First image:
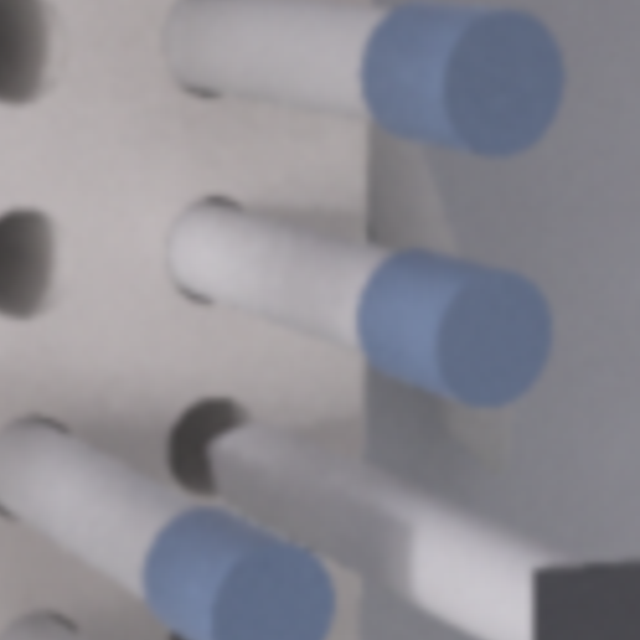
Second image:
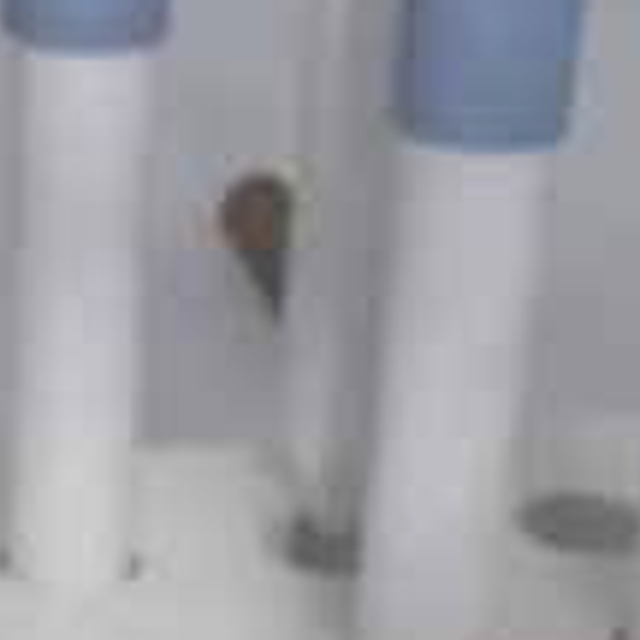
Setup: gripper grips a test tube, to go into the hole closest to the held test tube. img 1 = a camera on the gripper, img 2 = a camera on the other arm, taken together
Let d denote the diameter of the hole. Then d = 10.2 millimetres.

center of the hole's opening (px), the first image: [213, 447]
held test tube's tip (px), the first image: [219, 450]
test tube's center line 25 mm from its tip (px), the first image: [343, 510]
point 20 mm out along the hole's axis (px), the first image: [310, 494]
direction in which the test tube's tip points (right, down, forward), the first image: [-0.48, -0.29, 0.83]
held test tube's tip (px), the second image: [332, 527]
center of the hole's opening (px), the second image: [330, 542]
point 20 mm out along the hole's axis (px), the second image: [354, 272]
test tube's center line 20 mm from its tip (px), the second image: [356, 255]
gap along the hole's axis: 1.2 mm
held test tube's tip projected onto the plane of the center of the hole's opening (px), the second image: [331, 542]
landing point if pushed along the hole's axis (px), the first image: [213, 447]
